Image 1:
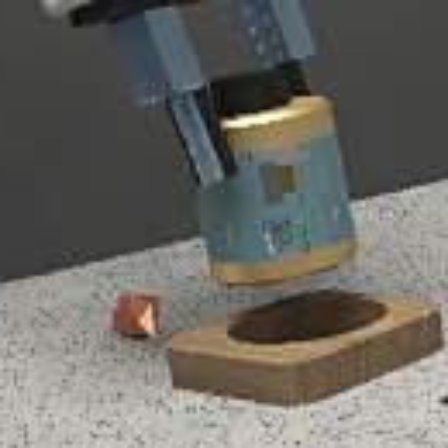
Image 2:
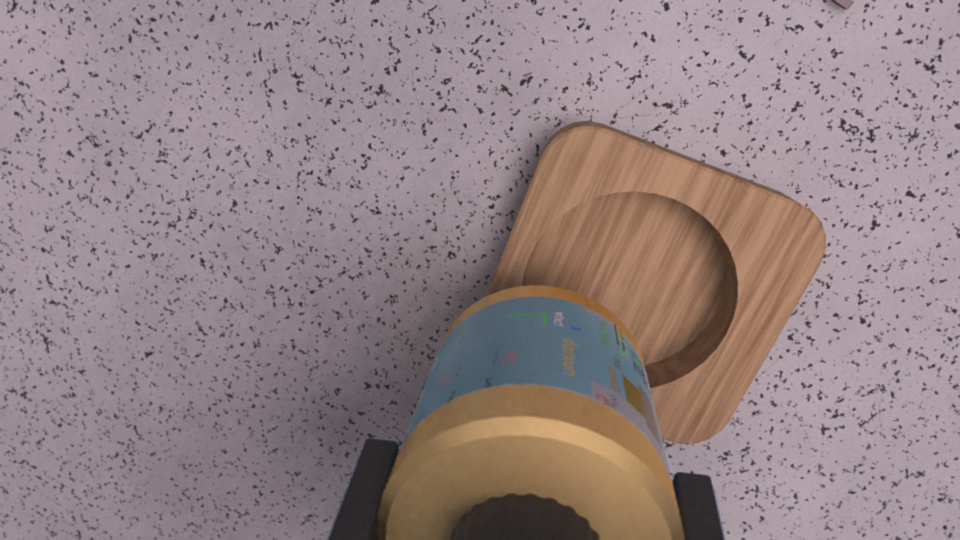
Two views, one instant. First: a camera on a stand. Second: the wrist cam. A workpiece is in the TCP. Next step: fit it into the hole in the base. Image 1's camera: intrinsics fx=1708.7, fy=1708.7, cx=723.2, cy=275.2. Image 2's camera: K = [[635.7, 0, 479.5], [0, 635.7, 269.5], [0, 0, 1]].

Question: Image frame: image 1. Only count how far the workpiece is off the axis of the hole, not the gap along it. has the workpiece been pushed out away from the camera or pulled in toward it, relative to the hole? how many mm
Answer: pushed out away from the camera, 27 mm
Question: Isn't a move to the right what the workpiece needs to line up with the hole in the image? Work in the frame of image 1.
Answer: Yes
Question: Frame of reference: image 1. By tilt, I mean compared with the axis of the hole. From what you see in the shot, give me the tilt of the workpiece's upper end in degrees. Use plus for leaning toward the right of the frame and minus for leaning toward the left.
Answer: -3°
